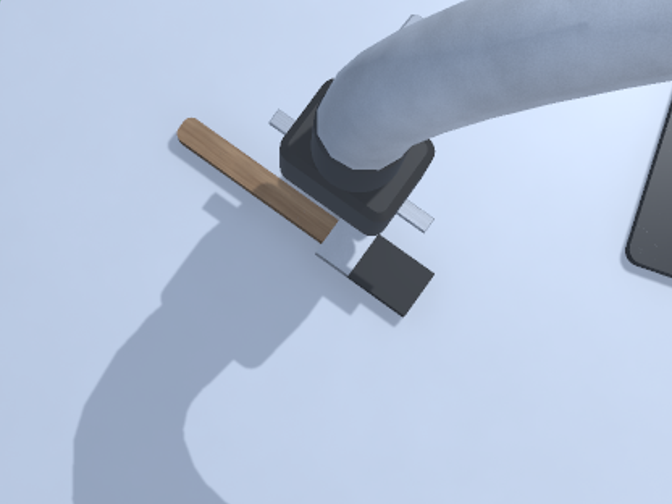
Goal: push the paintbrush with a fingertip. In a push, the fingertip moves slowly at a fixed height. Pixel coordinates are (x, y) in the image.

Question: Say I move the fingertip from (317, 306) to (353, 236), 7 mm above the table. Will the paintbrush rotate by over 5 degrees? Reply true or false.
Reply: true
